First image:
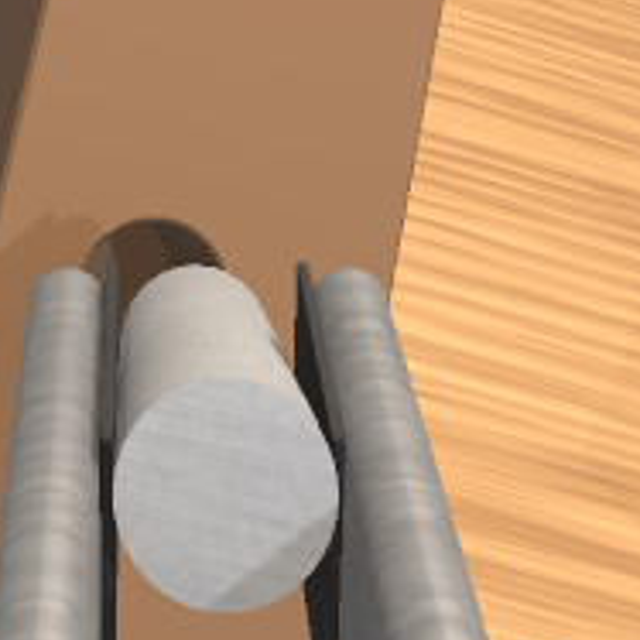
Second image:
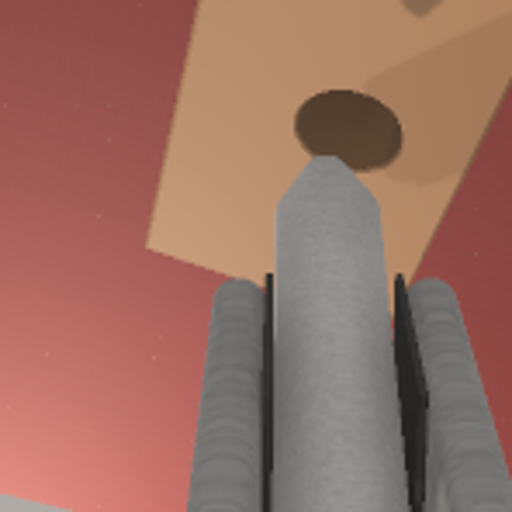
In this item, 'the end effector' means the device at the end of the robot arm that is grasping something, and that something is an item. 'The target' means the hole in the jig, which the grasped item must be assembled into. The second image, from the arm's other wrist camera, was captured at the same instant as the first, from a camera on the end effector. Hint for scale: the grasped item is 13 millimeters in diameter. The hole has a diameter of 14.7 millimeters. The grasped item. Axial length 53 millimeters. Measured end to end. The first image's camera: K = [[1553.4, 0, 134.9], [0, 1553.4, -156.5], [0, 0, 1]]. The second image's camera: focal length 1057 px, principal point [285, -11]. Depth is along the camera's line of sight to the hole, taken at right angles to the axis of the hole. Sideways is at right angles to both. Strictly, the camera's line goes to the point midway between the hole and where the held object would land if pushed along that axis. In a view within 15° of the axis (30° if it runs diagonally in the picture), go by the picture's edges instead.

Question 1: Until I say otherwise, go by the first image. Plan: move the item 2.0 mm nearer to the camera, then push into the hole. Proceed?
No. Swing the item's rear end 8° toward the top of the picture and 11° further from the camera, pivoting on its leading end. Then make that move, and slide it straight in.

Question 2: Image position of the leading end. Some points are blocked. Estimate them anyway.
[192, 326]

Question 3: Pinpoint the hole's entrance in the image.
[153, 298]

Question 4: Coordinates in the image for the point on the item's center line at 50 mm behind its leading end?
[222, 480]

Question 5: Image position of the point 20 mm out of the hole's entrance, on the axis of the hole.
[209, 329]

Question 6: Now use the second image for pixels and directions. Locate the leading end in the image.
[325, 169]

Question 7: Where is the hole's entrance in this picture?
[349, 132]

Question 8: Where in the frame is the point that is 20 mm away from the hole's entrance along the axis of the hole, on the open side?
[319, 246]

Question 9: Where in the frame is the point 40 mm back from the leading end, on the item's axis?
[338, 462]

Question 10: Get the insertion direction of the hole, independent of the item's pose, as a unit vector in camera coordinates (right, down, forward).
[0.22, -0.59, 0.78]

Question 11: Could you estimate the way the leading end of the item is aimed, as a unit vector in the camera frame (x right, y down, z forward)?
[0.00, -0.58, 0.82]

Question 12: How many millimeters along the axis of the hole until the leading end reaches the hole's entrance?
8.7 mm

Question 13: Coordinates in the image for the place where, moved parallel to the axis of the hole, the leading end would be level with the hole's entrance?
[338, 123]

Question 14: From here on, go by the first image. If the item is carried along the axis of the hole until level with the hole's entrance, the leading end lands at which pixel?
[168, 312]

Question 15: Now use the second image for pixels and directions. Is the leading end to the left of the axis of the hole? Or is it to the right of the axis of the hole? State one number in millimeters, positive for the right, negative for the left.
-1.7
